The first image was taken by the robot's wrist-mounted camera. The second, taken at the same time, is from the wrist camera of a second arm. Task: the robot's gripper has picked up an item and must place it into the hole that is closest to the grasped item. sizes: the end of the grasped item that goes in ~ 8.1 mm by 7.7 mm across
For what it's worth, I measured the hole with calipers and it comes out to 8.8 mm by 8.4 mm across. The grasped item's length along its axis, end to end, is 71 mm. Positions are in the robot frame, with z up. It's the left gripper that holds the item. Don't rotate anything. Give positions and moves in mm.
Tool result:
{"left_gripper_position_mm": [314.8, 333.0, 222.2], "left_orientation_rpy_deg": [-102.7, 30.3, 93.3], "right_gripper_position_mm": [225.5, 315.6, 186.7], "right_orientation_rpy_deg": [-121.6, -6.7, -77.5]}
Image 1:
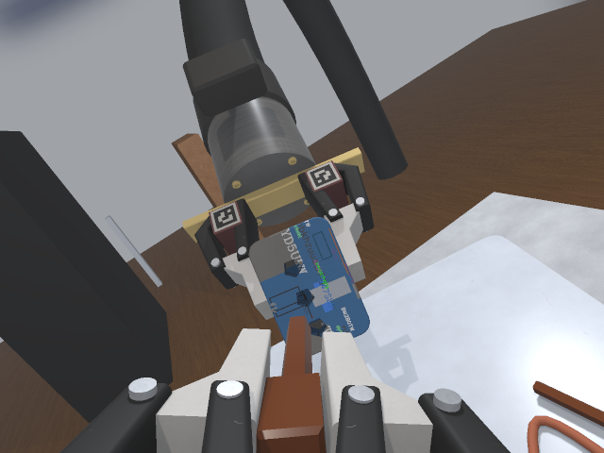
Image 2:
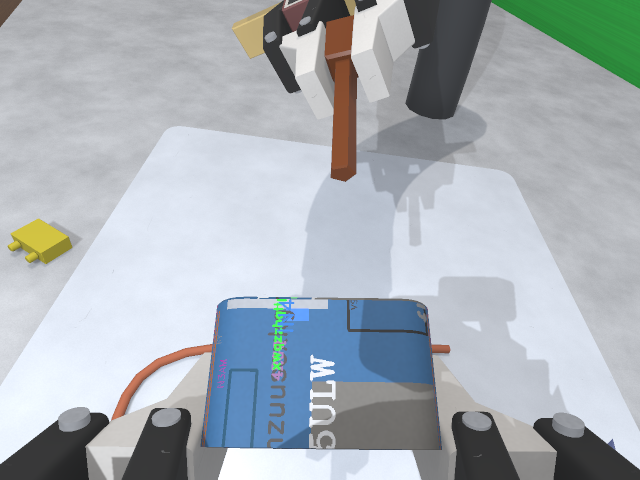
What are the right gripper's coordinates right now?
[225.5, 315.6, 186.7]
